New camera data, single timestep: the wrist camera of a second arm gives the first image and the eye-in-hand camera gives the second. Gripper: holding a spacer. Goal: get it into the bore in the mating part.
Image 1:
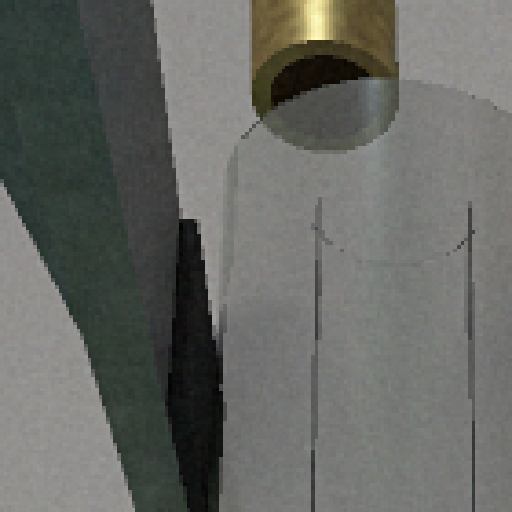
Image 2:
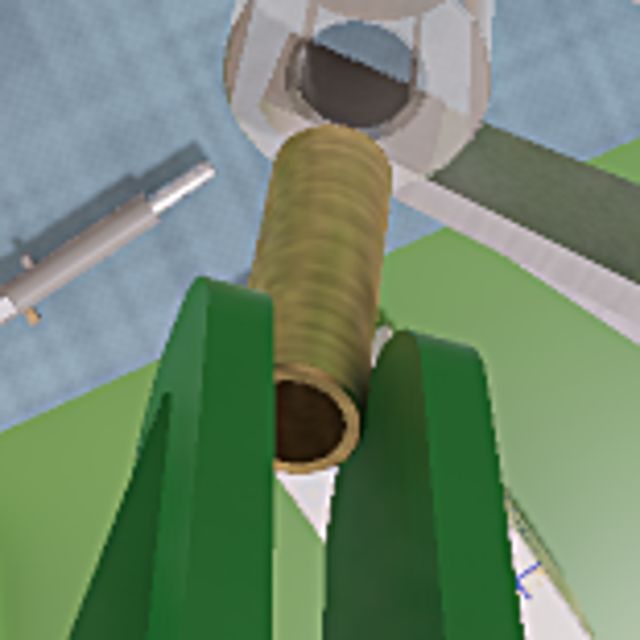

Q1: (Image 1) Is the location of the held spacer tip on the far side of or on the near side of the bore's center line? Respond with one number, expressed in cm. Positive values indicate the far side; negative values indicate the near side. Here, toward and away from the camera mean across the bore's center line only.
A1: -0.03

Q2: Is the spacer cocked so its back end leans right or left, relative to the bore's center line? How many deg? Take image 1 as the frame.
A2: left, 2°

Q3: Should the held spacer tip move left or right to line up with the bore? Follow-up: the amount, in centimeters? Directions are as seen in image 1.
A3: right, 0.44 cm

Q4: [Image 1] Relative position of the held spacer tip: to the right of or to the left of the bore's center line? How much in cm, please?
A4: left, 0.44 cm
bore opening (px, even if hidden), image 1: (394, 204)
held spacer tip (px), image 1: (325, 98)
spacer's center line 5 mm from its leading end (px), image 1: (324, 35)
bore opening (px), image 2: (355, 80)
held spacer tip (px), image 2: (332, 176)
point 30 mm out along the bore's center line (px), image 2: (326, 304)
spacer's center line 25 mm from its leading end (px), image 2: (298, 384)
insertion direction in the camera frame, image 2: [0.12, -0.50, 0.85]
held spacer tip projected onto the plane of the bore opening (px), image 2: (339, 125)
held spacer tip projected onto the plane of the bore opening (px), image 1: (323, 197)
